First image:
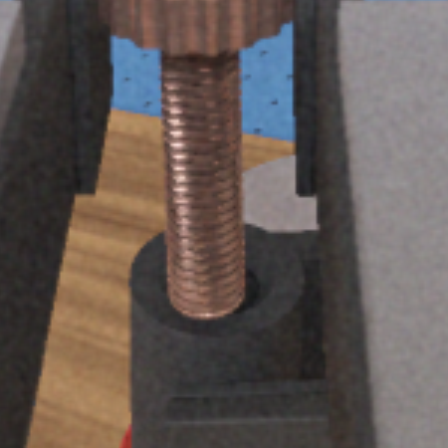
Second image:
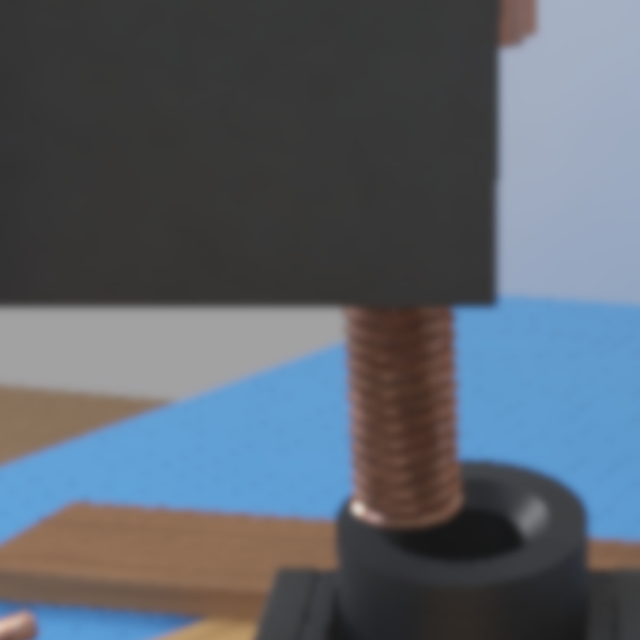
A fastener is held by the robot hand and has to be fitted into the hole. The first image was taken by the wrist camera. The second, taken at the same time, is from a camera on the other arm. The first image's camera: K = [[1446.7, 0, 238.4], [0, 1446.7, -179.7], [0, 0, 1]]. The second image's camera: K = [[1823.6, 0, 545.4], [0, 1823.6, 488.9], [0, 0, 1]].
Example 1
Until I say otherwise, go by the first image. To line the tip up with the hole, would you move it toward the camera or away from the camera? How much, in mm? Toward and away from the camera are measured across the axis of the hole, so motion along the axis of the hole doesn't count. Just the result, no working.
away, 4 mm

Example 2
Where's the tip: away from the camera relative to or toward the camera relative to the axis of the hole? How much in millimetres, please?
toward, 4 mm

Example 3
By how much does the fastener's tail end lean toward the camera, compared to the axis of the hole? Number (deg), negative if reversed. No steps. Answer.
0
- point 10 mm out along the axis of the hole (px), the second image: (459, 393)
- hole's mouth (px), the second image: (462, 518)
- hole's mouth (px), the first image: (216, 274)
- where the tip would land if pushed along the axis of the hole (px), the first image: (206, 300)
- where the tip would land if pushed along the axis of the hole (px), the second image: (407, 513)
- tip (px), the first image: (206, 294)
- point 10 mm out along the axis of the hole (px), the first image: (218, 196)

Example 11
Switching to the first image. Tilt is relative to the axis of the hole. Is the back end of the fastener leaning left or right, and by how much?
Left, 2°
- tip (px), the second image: (406, 504)
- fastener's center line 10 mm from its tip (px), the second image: (402, 377)
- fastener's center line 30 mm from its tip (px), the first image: (199, 41)
